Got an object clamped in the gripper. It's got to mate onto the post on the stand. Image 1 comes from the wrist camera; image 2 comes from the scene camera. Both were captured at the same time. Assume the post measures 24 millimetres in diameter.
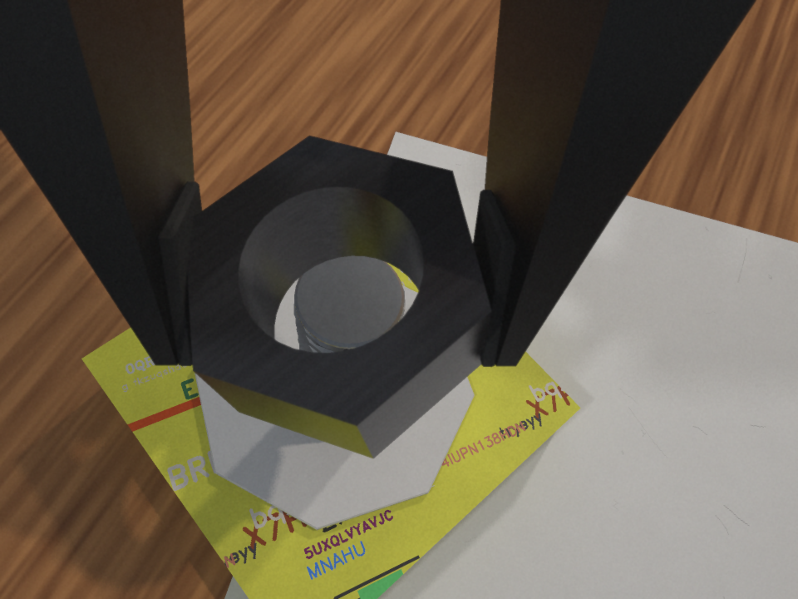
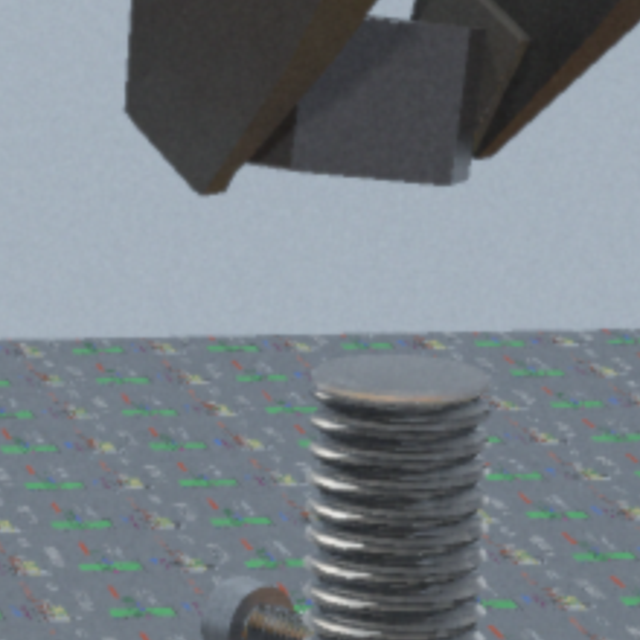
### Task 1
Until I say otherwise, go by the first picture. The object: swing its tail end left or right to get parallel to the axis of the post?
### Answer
Right
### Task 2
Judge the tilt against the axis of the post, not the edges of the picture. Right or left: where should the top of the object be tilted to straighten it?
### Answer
right
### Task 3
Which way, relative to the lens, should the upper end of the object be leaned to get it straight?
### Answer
Away from the lens
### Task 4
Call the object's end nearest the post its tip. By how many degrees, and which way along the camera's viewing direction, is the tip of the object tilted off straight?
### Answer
2° away from the camera
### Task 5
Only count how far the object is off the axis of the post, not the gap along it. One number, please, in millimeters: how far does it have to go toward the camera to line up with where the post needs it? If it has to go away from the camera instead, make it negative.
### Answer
-17.6 mm
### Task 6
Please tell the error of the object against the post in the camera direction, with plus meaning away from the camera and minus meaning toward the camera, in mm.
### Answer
-17.6 mm
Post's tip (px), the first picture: [349, 295]
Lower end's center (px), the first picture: [350, 323]
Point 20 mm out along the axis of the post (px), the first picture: [351, 245]
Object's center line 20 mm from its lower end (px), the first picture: [331, 266]
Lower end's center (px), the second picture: [314, 165]
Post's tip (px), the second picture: [400, 372]
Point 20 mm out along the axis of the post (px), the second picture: [404, 221]
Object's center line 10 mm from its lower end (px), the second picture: [323, 90]
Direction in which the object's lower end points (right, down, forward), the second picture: [-0.11, 0.99, 0.07]
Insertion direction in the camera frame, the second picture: [0.00, 0.98, 0.17]
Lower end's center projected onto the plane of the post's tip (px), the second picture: [309, 348]
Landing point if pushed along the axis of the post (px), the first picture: [348, 375]
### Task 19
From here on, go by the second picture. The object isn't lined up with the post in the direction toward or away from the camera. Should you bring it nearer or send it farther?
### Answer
Nearer
